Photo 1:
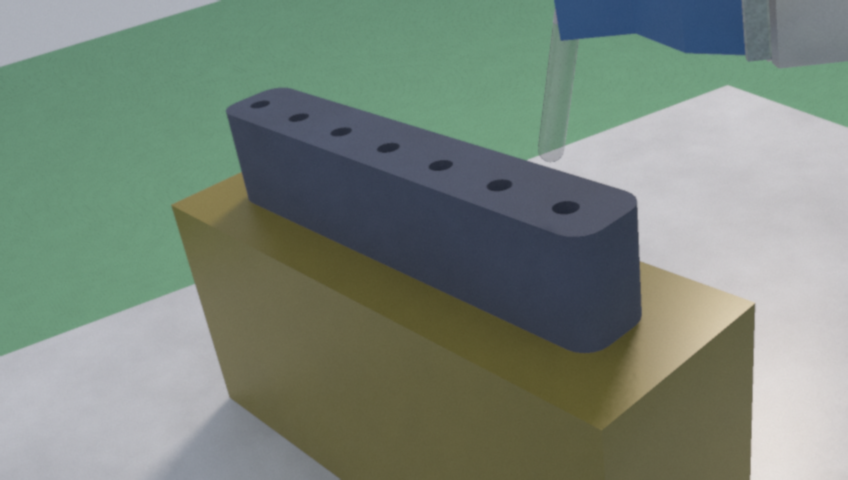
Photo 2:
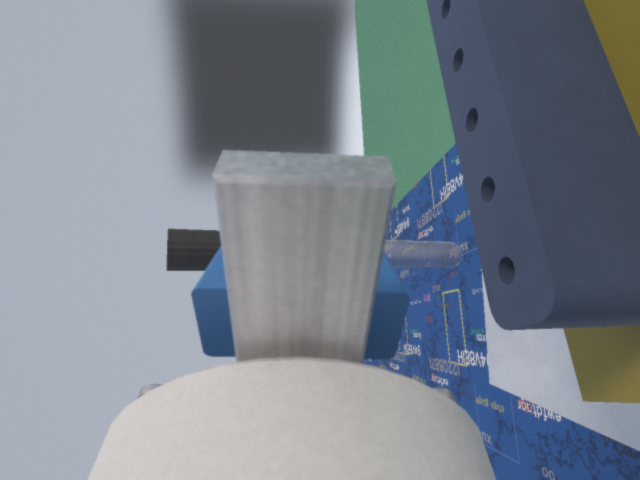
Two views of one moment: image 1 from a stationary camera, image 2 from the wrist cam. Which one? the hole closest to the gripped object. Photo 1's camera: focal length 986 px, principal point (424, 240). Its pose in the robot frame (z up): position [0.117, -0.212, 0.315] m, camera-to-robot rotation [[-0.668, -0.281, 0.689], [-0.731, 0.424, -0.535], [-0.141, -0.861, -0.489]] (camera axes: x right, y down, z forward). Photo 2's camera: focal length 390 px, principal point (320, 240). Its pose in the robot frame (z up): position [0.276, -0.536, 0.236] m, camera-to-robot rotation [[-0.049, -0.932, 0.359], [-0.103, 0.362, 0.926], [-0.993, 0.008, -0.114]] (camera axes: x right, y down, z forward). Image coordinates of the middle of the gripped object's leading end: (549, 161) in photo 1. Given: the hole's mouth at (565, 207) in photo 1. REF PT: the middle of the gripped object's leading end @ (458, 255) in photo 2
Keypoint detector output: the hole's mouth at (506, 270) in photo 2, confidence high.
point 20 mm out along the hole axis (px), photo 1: (561, 151)
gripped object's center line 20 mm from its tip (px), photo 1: (557, 100)
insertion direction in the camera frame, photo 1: [0.14, 0.86, 0.49]
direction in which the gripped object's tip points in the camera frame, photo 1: [-0.07, 0.92, 0.38]
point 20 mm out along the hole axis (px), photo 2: (447, 271)
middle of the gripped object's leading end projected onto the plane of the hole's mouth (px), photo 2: (502, 254)
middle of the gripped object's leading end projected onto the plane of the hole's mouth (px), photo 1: (553, 203)
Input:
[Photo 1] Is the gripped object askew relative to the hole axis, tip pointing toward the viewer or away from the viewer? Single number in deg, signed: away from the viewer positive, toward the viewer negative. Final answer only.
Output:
-8
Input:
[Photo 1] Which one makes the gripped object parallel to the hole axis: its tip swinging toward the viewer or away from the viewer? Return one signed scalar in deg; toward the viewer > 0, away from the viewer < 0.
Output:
-8
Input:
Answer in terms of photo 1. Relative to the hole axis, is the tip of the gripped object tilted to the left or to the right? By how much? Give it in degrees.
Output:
12 degrees left
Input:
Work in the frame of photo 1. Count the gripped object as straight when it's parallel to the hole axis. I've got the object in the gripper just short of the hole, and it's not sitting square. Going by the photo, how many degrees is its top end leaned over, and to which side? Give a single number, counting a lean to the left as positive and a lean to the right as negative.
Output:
-12°
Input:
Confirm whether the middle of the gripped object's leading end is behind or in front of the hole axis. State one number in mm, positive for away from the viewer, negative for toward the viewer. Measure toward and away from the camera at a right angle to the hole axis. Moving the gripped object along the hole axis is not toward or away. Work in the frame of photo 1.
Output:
4
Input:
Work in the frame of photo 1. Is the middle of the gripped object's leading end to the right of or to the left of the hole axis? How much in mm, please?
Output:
4 mm left
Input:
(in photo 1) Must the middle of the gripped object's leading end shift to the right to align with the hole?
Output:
yes
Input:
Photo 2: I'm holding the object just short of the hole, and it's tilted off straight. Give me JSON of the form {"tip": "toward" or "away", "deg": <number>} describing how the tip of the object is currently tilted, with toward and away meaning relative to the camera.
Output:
{"tip": "away", "deg": 14}
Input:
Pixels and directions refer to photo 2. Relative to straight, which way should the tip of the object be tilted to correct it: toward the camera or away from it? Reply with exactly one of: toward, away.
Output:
toward
